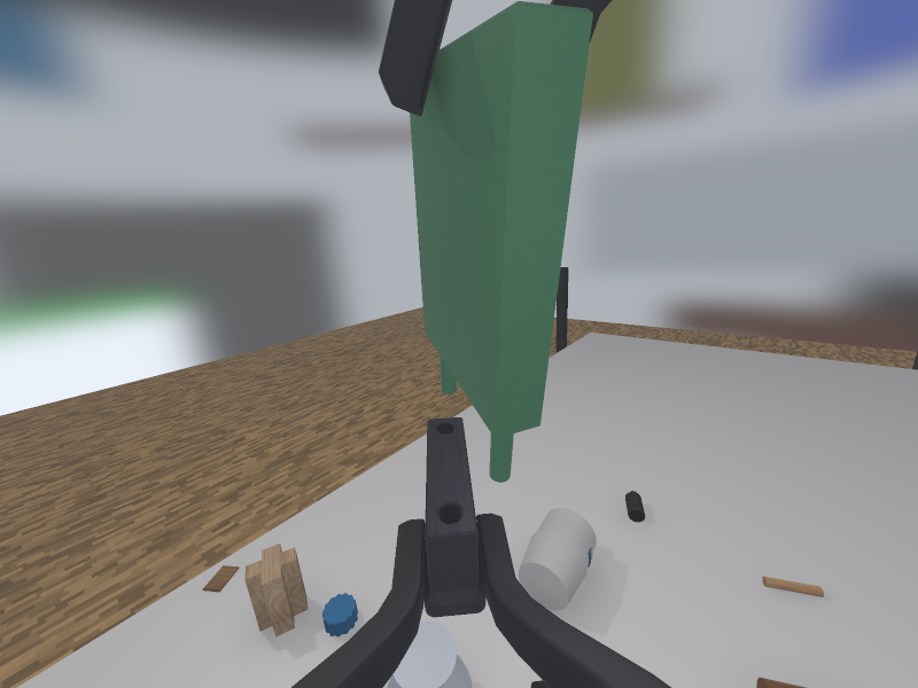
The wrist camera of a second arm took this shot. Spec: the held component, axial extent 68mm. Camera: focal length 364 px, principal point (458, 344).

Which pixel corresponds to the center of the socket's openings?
(447, 463)
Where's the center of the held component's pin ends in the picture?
(470, 427)
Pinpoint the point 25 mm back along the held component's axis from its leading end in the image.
(471, 330)
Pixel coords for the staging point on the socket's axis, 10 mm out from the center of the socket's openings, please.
(445, 429)
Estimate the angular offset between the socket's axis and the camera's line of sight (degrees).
49.1
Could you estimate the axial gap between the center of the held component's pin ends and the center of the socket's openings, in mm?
11.0
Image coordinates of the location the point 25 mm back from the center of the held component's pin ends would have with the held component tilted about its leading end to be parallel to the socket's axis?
(468, 324)
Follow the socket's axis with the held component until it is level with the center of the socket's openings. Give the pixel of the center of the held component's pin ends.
(471, 465)
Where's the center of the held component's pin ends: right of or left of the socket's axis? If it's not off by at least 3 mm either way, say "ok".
right
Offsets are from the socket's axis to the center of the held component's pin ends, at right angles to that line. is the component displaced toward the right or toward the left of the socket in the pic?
toward the right
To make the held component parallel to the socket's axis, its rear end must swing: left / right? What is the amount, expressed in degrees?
0.9° left
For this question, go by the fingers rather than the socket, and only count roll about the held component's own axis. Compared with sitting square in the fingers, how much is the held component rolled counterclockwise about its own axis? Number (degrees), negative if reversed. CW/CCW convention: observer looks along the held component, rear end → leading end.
20.3
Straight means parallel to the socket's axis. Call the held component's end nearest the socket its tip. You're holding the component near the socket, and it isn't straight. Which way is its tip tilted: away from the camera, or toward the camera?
away
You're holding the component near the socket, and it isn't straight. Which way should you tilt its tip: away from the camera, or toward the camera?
toward
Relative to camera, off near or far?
Near
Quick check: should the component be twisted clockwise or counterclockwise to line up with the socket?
clockwise
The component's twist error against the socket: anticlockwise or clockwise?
The twist error is anticlockwise.
